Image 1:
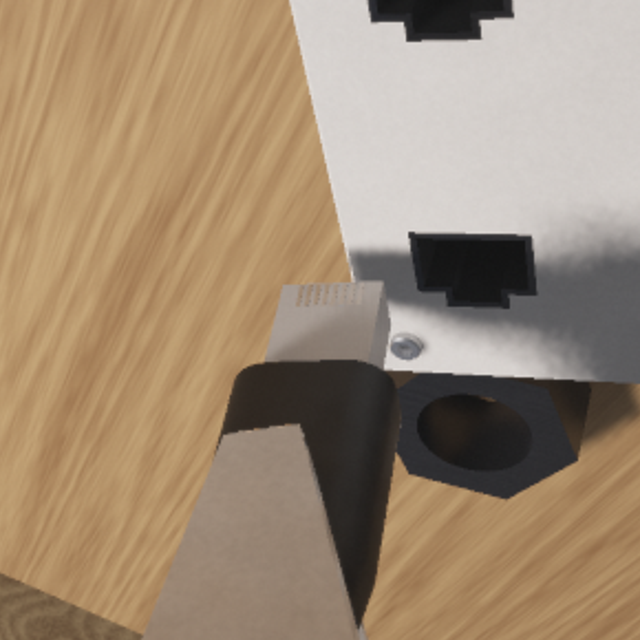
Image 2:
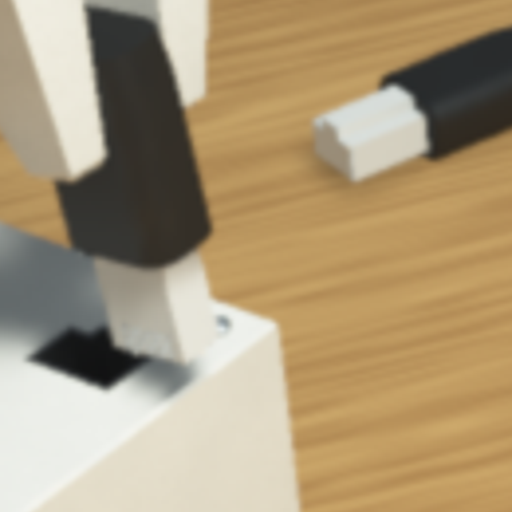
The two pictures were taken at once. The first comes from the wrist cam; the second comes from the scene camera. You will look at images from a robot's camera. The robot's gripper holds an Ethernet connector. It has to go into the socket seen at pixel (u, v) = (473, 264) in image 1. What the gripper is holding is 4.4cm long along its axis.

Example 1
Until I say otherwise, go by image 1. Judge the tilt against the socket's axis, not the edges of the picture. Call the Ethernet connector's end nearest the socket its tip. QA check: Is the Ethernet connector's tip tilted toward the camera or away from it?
The tip is tilted 4° away from the camera.
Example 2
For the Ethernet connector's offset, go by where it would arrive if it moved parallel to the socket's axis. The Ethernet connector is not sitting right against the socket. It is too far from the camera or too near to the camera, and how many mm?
Too far from the camera, by 4.8 mm.
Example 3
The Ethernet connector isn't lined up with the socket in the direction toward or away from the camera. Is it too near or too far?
Too far
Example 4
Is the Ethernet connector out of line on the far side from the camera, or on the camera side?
On the far side from the camera, 4.8 mm.
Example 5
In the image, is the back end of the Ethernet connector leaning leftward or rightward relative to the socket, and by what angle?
Rightward, 5°
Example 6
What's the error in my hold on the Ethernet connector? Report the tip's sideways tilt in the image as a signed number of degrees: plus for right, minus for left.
-5°
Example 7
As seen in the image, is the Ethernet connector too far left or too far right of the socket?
Too far left
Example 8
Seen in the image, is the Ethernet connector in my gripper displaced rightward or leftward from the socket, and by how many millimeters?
Leftward, 13.5 mm
